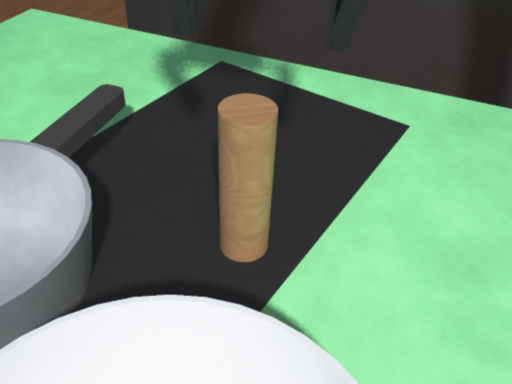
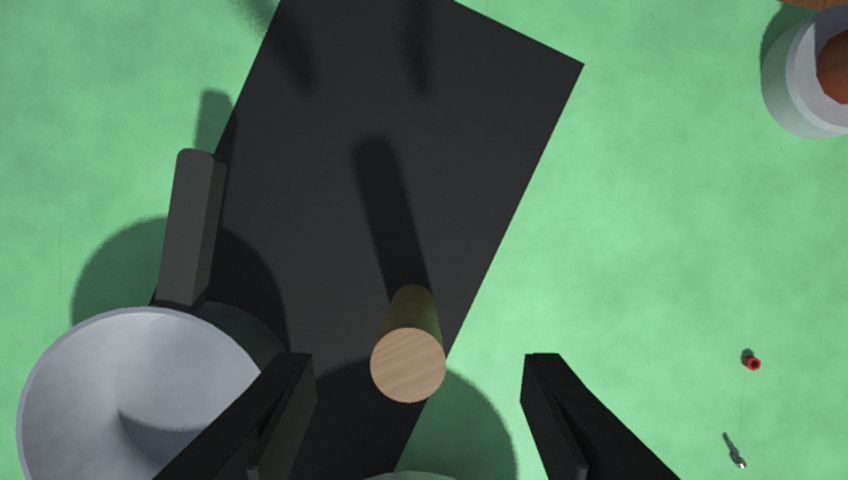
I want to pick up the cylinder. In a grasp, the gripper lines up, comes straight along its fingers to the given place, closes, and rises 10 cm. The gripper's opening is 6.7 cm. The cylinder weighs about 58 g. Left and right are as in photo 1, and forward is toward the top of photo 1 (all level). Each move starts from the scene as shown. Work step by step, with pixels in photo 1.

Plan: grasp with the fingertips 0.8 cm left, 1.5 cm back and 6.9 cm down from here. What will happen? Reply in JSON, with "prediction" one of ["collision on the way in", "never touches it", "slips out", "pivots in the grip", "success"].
Open fingertips: (189, 147) and (300, 161)
Their height above the table: 8.0 cm
Way in: clear.
The fingers overlap it by 3.2 cm from their tips.
Width at the pads: 3.3 cm
Once gripped, the pads press on it head-on.
Weight: about 58 g
Center of mass: (245, 183)
The pads can hold that.
Answer: {"prediction": "success"}

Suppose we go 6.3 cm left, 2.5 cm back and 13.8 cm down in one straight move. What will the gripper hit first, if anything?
Path of the gripper's tip: (263, 31) to (158, 244)
Height above the table: 14.9 cm to 1.1 cm
After 5.7 cm, a finger hits the cylinder at (277, 110).
Answer: The cylinder
